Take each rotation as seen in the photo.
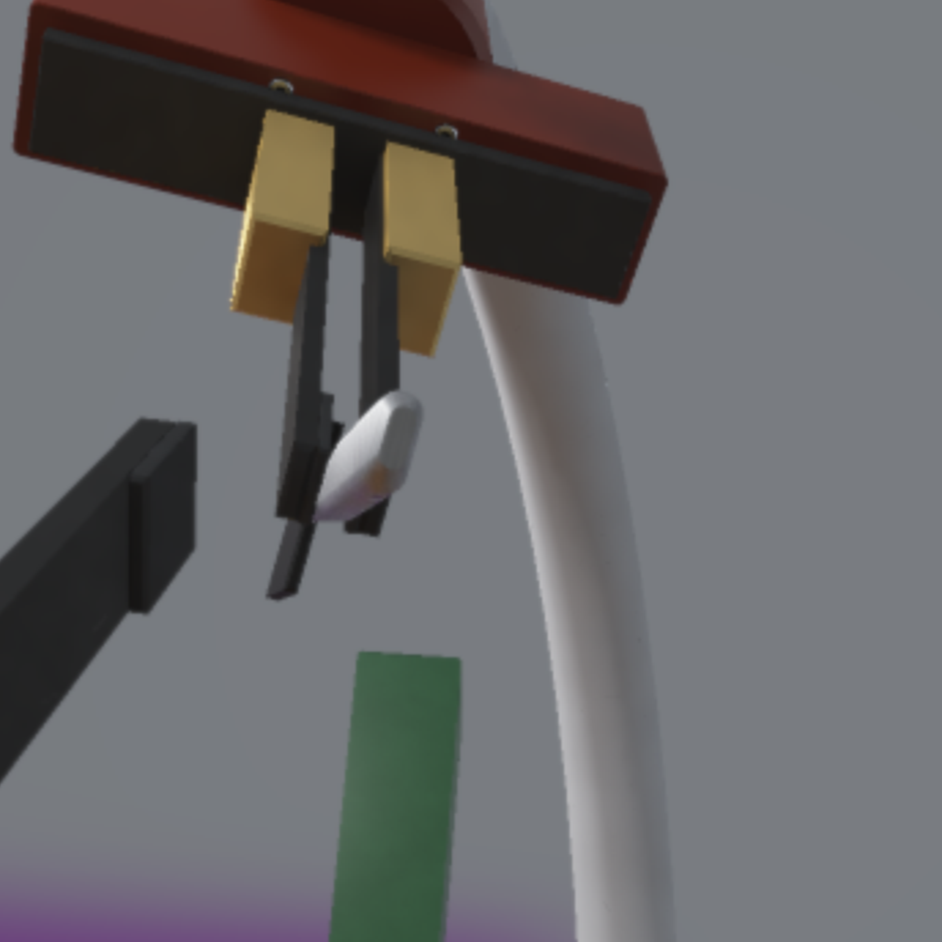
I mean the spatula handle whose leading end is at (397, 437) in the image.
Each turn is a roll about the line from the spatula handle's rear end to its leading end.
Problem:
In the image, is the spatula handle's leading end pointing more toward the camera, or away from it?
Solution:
Toward
